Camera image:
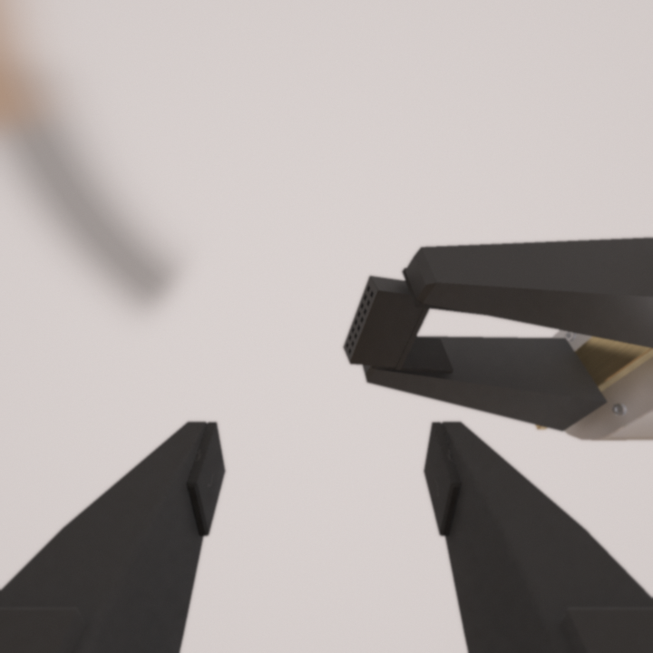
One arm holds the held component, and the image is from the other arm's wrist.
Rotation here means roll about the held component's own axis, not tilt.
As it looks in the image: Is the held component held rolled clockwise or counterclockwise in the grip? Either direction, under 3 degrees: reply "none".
counterclockwise
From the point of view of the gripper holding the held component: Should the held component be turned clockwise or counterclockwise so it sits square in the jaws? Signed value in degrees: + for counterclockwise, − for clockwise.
14
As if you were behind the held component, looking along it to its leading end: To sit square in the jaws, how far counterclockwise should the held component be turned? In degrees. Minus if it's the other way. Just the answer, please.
14
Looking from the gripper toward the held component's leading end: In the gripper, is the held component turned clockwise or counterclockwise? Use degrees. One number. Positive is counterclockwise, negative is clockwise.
-14
